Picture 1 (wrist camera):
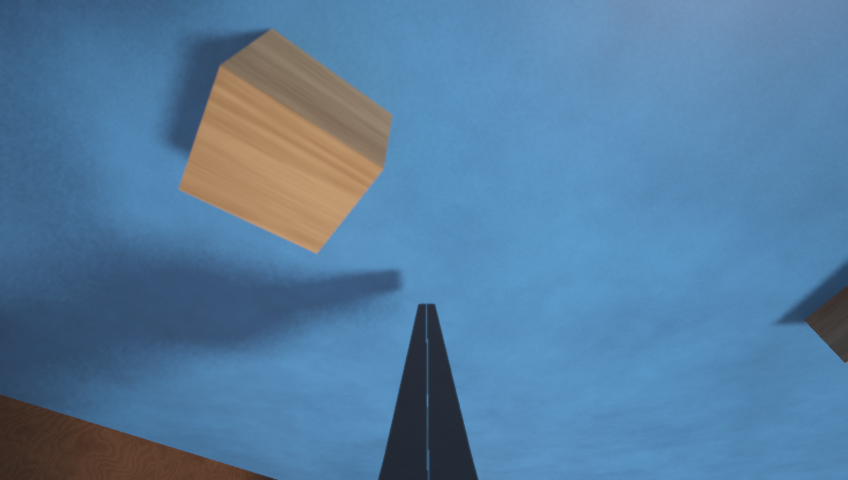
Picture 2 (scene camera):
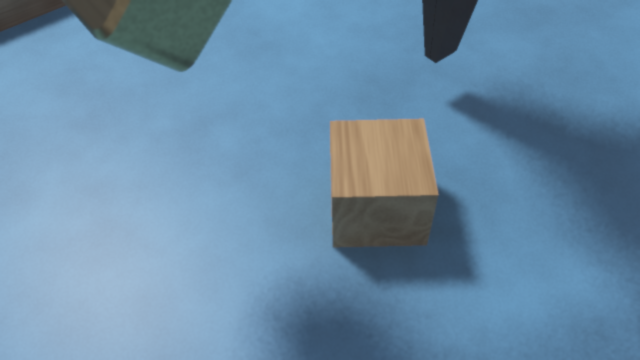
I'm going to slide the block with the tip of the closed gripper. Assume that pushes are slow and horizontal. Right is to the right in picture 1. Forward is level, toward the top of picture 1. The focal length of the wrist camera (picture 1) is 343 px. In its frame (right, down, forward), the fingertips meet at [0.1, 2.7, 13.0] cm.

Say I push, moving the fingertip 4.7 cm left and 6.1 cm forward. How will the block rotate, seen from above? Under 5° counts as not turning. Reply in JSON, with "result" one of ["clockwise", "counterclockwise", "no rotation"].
{"result": "clockwise"}

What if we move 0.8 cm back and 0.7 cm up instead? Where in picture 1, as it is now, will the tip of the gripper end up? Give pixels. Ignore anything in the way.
[426, 340]

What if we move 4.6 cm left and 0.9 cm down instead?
[310, 293]

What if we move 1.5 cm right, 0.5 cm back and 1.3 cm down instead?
[461, 292]

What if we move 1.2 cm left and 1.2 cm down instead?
[398, 287]

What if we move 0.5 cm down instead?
[426, 300]
